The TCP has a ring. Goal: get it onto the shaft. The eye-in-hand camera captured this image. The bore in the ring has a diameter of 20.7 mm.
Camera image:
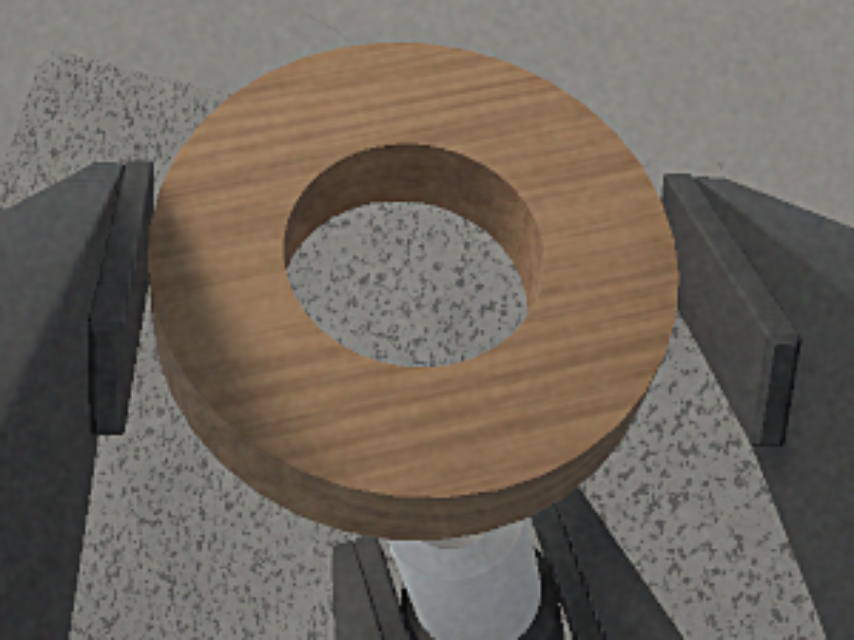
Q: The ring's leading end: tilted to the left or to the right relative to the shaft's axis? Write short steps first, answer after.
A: Leading end at x=404, y=305
10 mm back along its center line: x=415, y=242
If it were straight, that would be at x=387, y=245
The difference has a component of 28.0 px to the right
At about 12.77 px/mm, that's 28.0 / 12.77 = 2.2 mm
Its tail end leans asin(2.2 / 10) = 13° that way, so its leading end points to the left
=> left
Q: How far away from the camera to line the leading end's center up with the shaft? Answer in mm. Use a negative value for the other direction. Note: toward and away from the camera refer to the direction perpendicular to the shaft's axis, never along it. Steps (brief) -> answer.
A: Leading end at x=404, y=305, shaft at x=450, y=501
Gap along the axis ≈ 11.4 mm
Pushed straight on, it lands at x=421, y=365
Its miss has a component of 139.3 px further from the camera
Scale that way ≈ 10.51 px/mm
Offset = 139.3 / 10.51 = 13.3 mm
=> -13.3
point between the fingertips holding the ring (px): x=407, y=212
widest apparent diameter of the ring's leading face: 503 px
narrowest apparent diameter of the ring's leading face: 434 px
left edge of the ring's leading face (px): x=156, y=349
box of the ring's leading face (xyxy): [153, 103, 654, 540]
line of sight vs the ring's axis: 30°
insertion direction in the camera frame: [0.18, 0.50, 0.85]
